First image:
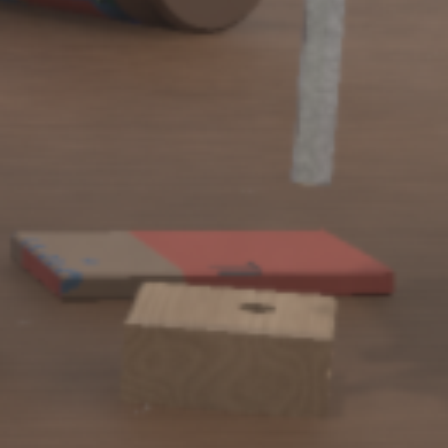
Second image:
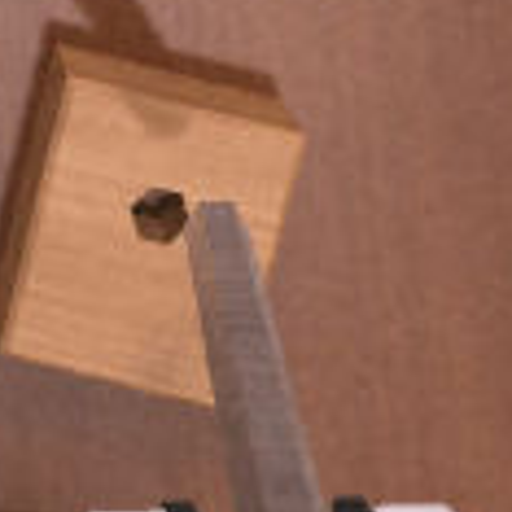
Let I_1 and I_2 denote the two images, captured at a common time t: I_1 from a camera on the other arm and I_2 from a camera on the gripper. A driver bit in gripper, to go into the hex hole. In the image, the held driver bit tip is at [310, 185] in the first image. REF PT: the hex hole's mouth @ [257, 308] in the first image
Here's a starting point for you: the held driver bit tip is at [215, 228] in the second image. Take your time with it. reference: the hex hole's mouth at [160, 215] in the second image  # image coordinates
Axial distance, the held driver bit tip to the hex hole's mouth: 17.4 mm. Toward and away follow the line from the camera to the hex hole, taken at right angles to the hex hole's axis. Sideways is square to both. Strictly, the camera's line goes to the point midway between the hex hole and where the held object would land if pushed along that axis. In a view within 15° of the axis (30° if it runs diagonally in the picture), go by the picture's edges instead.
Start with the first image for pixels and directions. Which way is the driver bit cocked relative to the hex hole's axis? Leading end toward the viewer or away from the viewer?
toward
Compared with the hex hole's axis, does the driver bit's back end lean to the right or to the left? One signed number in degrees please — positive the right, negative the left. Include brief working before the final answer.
Leading end at [310, 185]
20 mm back along its center line: [322, 32]
If it were straight, that would be at [322, 34]
The difference has a component of 0.0 px to the right
At about 7.7 px/mm, that's 0.0 / 7.7 = 0.0 mm
Its back end leans asin(0.0 / 20) = 0° that way
Answer: 0
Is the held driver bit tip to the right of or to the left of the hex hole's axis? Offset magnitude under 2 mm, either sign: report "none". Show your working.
Leading end at [310, 185], hex hole at [257, 308]
Gap along the axis ≈ 17.4 mm
Pushed straight in, it lands at [301, 312]
Its miss has a component of 44.1 px to the right
Scale that way ≈ 7.5 px/mm
Offset = 44.1 / 7.5 = 5.9 mm
Answer: right
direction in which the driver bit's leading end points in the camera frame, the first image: [-0.06, 0.99, 0.13]
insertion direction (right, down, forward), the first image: [-0.05, 0.97, 0.23]
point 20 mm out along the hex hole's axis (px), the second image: [196, 307]
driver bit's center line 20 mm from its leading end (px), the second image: [238, 325]
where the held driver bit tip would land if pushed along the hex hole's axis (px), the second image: [182, 156]
